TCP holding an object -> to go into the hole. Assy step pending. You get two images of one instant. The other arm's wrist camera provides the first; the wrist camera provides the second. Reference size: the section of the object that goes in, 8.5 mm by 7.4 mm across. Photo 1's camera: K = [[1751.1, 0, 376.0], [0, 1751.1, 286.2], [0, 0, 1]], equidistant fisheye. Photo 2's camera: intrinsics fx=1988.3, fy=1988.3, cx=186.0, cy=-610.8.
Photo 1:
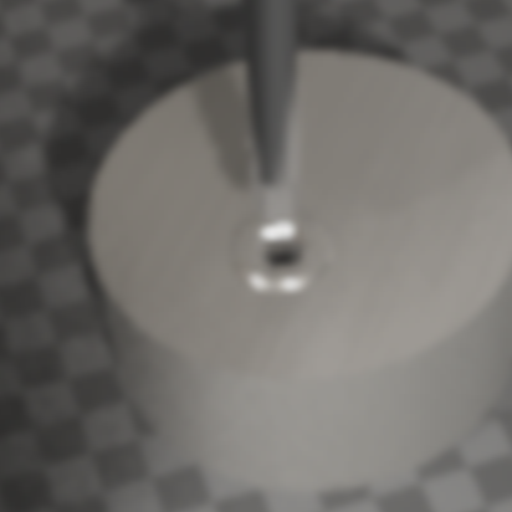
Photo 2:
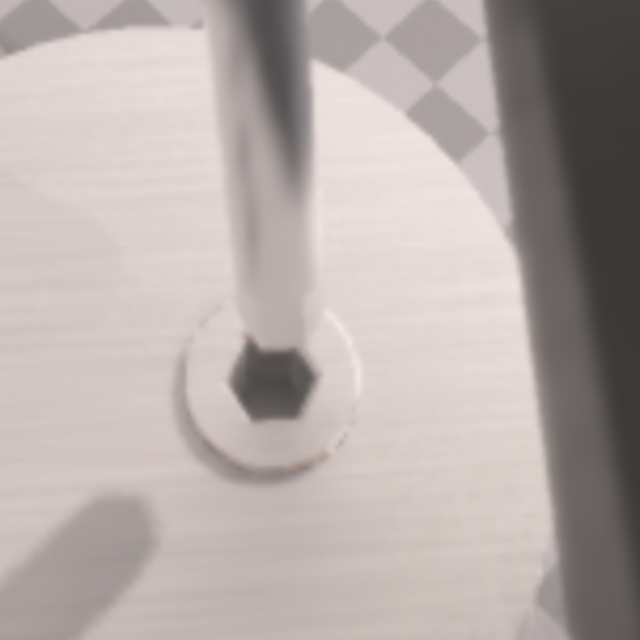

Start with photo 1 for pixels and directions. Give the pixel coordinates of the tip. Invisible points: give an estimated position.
(277, 209)
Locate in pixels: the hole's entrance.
(281, 247)
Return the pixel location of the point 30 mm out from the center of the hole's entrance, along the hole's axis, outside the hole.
(269, 131)
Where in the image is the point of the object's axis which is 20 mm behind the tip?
(274, 127)
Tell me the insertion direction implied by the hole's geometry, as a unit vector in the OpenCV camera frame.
[0.03, 0.63, 0.77]
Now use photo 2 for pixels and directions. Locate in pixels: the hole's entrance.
(270, 376)
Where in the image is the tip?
(282, 313)
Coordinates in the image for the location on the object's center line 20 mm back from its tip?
(272, 203)
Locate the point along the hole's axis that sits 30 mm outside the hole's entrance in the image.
(267, 229)
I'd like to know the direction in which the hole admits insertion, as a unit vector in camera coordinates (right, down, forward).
[0.04, 0.76, 0.64]
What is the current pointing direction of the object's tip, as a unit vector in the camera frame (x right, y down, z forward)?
[0.07, 0.78, 0.62]
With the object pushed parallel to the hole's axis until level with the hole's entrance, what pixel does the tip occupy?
(282, 368)
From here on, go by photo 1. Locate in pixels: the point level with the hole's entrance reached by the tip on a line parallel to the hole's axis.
(282, 253)
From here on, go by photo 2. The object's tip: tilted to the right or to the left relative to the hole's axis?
right
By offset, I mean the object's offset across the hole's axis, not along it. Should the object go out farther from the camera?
No
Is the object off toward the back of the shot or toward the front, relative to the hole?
Toward the back
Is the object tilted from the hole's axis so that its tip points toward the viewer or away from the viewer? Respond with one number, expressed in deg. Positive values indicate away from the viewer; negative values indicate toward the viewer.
-2
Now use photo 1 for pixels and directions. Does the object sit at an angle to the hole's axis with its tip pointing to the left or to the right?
left
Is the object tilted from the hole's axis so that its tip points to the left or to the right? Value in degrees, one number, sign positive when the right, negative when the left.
-2
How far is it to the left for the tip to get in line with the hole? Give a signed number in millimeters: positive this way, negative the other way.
0
